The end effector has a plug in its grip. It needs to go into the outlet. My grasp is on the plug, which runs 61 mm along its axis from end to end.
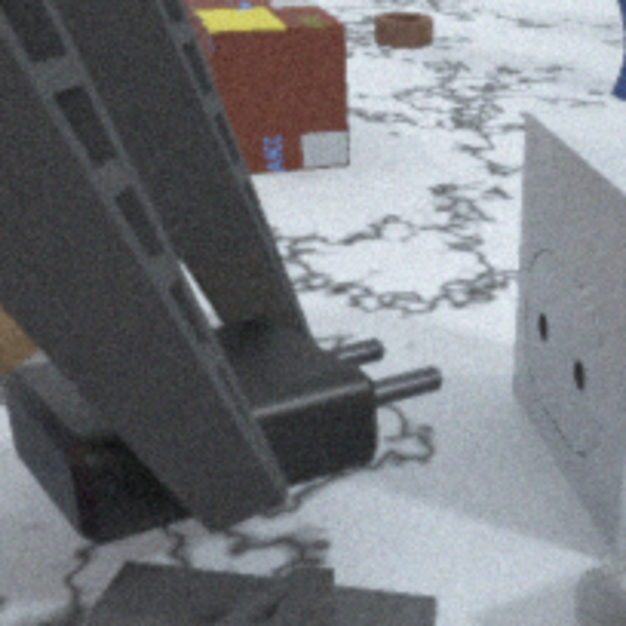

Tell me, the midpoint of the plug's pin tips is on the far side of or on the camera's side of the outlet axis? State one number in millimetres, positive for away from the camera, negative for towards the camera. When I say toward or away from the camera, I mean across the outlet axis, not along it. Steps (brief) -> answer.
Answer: Leading end at (407, 362), outlet at (560, 350)
Gap along the axis ≈ 27.6 mm
Pushed straight in, it lands at (556, 345)
Its miss has a component of 3.1 px away from the camera
Scale that way ≈ 1.83 px/mm
Offset = 3.1 / 1.83 = 1.7 mm
=> 1.7
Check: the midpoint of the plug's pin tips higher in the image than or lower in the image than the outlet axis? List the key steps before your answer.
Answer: Leading end at (407, 362), outlet at (560, 350)
Gap along the axis ≈ 27.6 mm
Pushed straight in, it lands at (556, 345)
Its miss has a component of 5.3 px up in the image
Scale that way ≈ 5.54 px/mm
Offset = 5.3 / 5.54 = 1.0 mm
=> Higher
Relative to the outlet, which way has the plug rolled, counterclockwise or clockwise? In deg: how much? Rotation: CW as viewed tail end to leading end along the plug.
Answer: 9° counterclockwise
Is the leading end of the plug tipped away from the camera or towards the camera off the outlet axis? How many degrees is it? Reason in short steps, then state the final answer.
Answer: If it were straight, the plug would be seen about 79° from end-on
It's seen about 62° from end-on
Its tail end leans 79 - 62 = 17° towards the camera, so its leading end points away from the camera
=> 17° away
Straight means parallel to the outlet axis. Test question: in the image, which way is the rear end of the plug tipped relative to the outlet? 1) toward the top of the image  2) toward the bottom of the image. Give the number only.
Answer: 2
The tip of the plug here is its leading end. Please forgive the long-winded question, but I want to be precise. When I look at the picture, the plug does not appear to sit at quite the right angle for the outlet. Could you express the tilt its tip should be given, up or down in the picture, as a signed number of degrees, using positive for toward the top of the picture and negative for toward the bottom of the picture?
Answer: -7°
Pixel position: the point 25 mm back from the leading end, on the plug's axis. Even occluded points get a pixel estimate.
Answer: (275, 395)
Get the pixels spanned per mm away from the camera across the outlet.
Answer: 1.8
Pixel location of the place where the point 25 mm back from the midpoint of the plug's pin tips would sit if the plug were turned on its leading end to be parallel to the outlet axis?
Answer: (261, 379)
